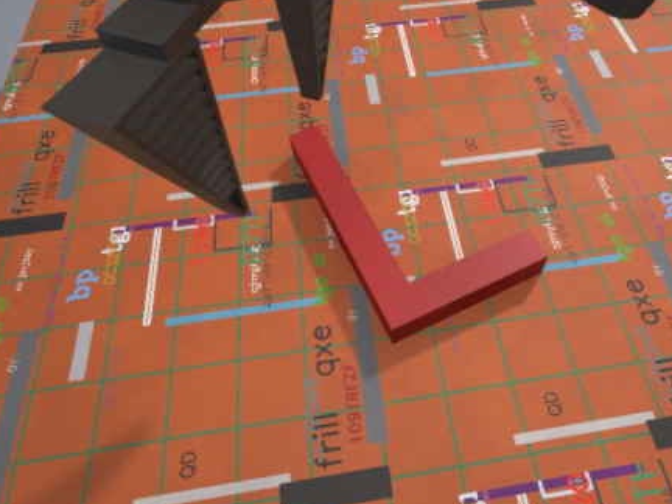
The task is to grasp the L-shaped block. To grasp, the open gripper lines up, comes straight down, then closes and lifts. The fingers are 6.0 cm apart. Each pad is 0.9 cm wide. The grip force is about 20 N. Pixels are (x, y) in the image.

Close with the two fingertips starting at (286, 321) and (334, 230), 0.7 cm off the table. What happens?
A finger hits the L-shaped block on the way in.
